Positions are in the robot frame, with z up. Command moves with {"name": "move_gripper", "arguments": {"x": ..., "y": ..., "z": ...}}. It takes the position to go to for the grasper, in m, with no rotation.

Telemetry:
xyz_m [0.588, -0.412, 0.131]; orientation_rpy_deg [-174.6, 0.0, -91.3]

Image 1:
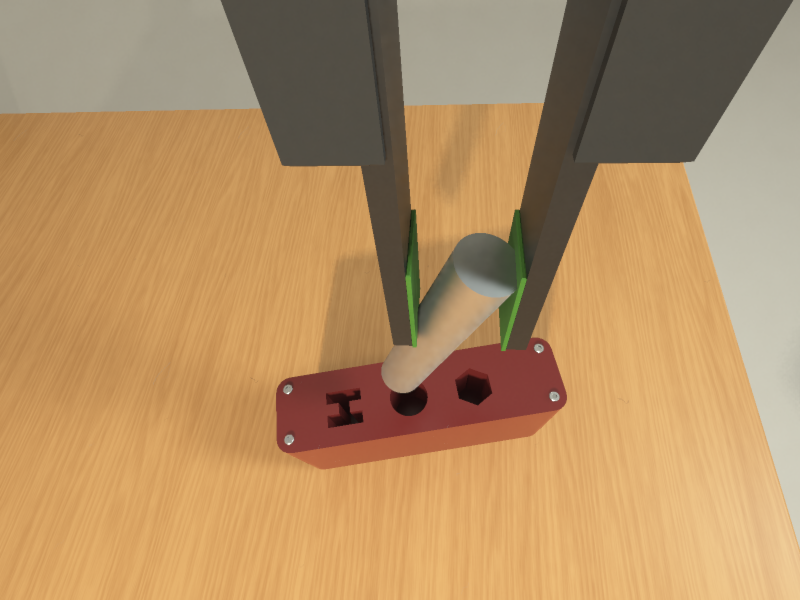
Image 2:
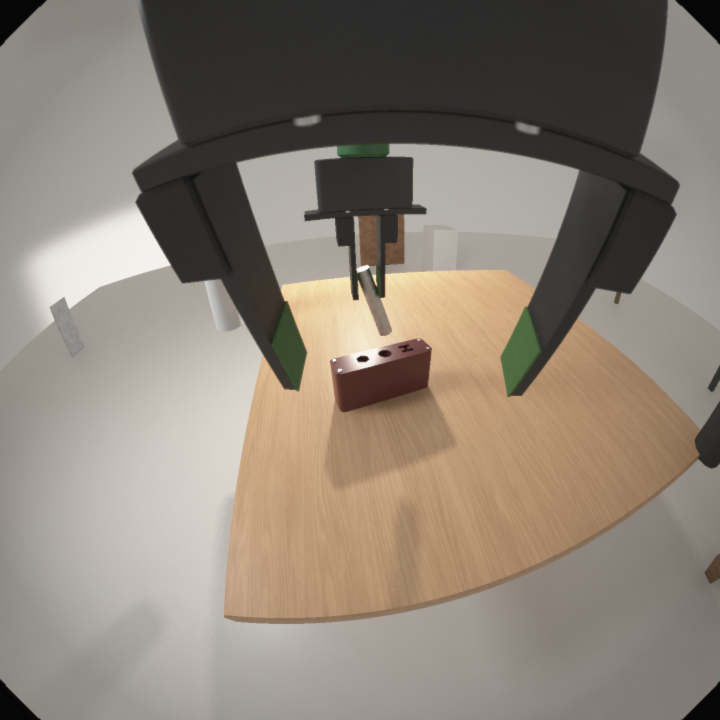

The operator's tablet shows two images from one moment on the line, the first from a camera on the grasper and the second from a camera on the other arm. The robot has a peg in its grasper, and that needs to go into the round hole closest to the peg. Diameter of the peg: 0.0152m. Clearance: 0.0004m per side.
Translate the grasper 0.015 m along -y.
{"name": "move_gripper", "arguments": {"x": 0.588, "y": -0.427, "z": 0.131}}
